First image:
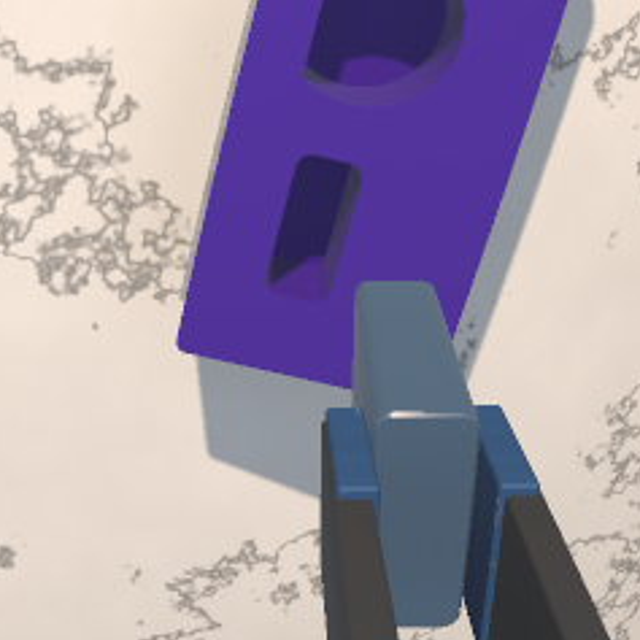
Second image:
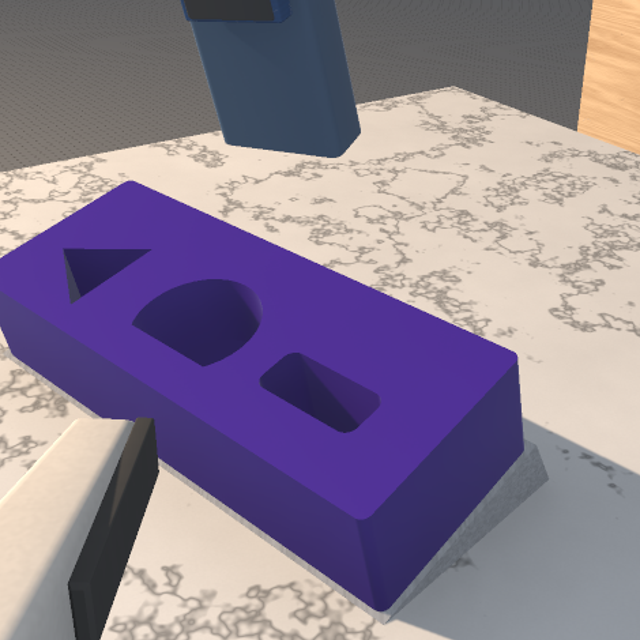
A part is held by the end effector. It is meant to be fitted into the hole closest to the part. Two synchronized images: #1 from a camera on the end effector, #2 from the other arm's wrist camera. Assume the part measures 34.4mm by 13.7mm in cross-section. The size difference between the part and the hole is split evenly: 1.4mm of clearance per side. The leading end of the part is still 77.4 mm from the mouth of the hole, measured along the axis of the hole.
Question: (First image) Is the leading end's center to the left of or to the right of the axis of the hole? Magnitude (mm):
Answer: 11.2 mm right

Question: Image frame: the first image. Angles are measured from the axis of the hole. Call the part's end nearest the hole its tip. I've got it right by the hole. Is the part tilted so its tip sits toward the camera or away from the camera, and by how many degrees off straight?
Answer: Tip away from the camera, 2°

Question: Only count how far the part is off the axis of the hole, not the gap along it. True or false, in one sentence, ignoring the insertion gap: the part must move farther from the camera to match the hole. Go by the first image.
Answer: False, it must not move farther from the camera.

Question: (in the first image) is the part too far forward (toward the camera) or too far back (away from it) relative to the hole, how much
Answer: too far back, 2.3 mm

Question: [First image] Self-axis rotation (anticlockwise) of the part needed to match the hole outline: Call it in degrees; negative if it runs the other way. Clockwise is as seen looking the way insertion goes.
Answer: -14

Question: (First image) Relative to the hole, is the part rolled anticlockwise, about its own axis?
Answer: Yes
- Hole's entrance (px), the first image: (313, 230)
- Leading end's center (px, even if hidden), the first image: (391, 372)
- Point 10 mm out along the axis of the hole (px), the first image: (314, 243)
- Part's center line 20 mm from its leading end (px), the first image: (401, 426)
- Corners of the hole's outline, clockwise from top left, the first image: (299, 151), (366, 168), (326, 305), (262, 290)
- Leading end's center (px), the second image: (292, 137)
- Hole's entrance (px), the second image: (318, 390)
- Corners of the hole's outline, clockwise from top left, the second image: (253, 382), (292, 349), (387, 399), (347, 437)
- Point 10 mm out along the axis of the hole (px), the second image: (313, 364)
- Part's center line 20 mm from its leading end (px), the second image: (275, 67)
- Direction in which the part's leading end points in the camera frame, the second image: [0.16, 0.83, 0.54]
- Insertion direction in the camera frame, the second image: [0.13, 0.84, 0.54]
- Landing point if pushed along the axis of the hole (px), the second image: (338, 363)
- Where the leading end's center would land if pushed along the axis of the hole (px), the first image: (359, 231)

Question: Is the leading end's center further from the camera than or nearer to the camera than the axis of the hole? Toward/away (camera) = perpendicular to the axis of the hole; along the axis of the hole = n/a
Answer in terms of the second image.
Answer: Further
